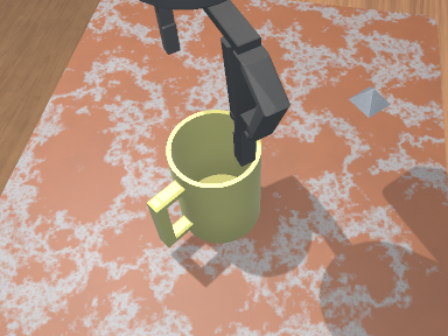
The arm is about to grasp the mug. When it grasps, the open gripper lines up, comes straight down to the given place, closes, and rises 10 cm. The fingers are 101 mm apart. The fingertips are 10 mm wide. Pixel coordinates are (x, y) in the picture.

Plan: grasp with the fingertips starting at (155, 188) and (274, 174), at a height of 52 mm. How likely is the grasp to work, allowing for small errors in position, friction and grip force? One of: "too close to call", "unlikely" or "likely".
likely
